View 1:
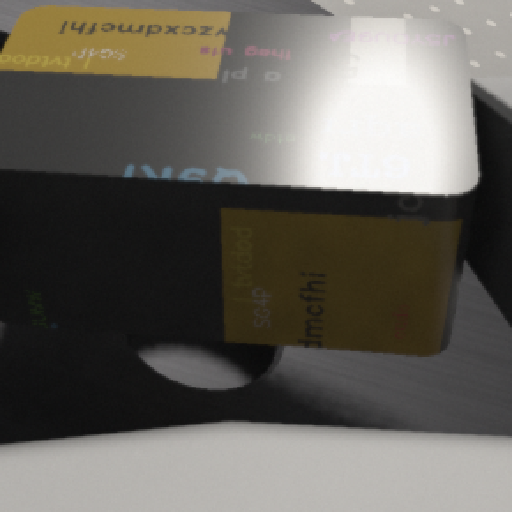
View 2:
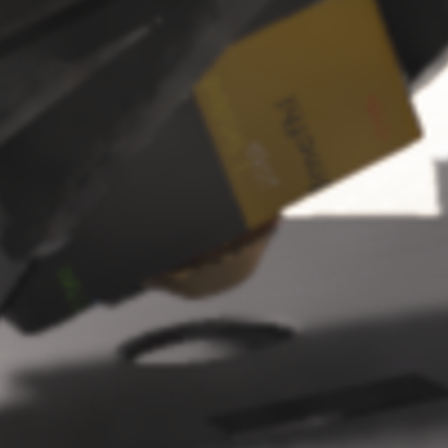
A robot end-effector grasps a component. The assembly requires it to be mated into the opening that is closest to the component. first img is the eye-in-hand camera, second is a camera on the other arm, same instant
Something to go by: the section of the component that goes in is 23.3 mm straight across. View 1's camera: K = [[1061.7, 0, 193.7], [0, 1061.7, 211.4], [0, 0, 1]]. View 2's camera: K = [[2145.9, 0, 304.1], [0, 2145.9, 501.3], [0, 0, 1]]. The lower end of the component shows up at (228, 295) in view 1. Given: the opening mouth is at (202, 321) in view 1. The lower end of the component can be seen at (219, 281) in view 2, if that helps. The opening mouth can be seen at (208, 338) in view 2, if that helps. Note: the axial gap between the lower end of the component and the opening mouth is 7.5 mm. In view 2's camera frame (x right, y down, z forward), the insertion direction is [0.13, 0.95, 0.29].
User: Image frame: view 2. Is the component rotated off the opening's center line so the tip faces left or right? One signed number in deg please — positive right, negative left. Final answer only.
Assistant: 14.0
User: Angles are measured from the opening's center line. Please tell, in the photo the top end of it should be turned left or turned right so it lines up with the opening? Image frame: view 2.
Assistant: right
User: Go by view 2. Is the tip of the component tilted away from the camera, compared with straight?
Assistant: Yes
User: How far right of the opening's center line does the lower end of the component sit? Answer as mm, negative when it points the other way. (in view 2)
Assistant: 2
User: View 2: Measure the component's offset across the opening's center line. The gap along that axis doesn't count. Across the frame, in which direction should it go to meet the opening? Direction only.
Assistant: left
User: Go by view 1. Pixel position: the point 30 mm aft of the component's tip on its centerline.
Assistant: (224, 124)
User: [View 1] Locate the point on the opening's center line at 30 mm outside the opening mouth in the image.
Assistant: (257, 164)
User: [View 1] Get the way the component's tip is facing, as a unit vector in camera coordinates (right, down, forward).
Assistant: [0.04, 0.75, 0.66]
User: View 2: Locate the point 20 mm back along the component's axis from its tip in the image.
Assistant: (162, 144)
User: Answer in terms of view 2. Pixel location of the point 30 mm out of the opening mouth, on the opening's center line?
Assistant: (176, 113)
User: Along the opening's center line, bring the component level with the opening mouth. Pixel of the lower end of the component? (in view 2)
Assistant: (226, 336)
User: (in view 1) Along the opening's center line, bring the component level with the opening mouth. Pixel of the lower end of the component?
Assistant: (215, 331)
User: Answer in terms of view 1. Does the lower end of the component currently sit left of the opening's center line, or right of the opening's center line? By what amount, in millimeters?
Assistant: Right, 2 mm
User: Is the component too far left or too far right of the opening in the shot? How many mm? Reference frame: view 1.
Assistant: Right, 2 mm
